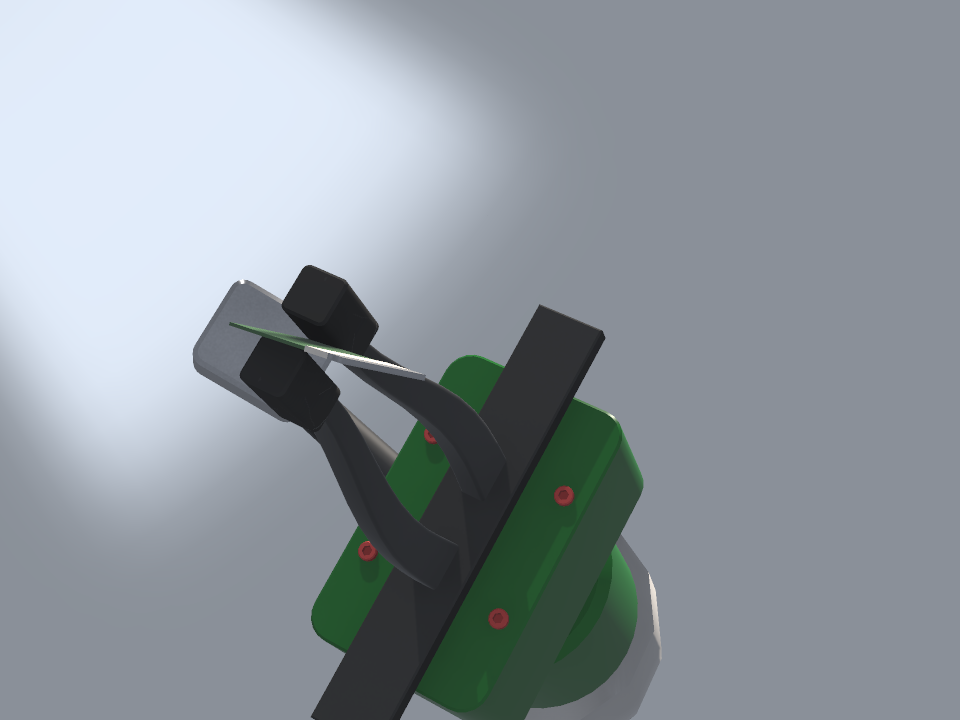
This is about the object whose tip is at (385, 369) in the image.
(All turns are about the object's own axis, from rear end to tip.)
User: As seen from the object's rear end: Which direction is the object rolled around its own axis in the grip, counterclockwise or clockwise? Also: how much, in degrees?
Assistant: 21° clockwise

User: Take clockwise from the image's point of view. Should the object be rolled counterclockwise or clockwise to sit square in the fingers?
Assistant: clockwise
